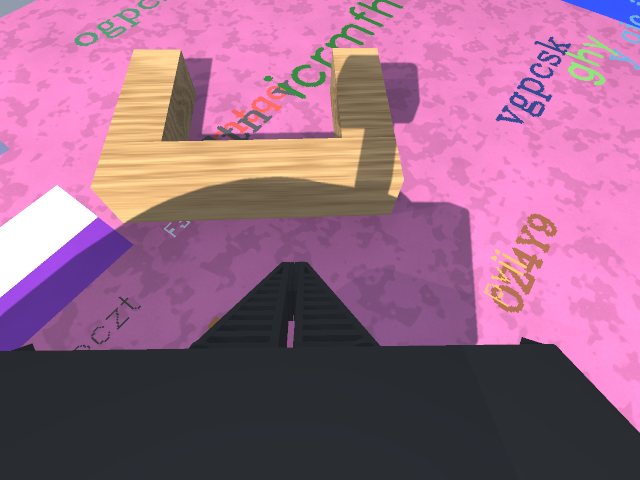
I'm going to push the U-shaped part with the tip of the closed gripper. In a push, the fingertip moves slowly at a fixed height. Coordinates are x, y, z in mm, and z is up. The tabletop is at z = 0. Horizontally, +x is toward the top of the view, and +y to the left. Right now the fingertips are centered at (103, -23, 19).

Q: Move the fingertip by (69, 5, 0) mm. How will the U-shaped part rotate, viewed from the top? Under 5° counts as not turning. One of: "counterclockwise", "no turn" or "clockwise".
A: counterclockwise

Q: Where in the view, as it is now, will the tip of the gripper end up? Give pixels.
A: (288, 139)

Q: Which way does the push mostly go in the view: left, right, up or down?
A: up
